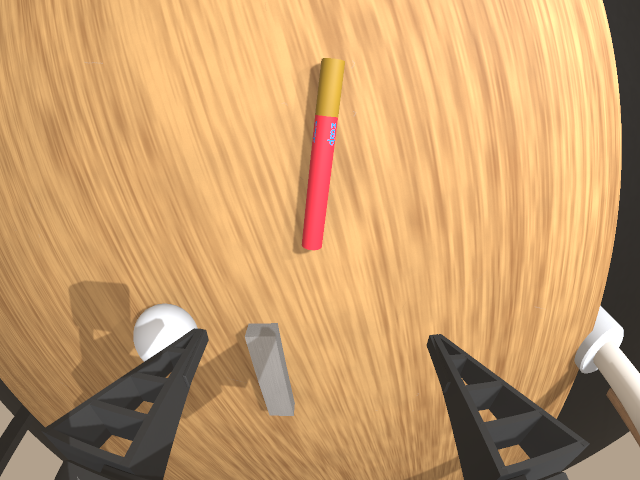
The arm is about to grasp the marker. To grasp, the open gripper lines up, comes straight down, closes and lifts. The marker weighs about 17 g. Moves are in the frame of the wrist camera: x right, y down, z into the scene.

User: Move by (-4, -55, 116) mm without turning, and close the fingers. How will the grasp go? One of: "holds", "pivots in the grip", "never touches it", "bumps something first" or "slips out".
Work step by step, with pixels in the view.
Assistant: Open fingertips: (252, 222) and (375, 225)
Their height above the table: 4 mm
Way in: clear.
The fingers overlap it by 12 mm from their tips.
Width at the pads: 16 mm
Once gripped, the pads press on it about 5° from head-on.
Weight: about 17 g
Center of mass: (321, 156), 53 mm horizontally from the middle of where it's gripped
The pads can hold that.
Answer: holds

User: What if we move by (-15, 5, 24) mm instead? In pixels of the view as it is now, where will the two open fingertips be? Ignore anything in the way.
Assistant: (197, 328) and (383, 336)

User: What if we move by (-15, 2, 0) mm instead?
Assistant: (177, 335) and (394, 345)

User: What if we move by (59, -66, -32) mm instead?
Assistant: (350, 160) and (580, 184)

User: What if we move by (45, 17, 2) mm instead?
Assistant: (310, 373) and (504, 362)
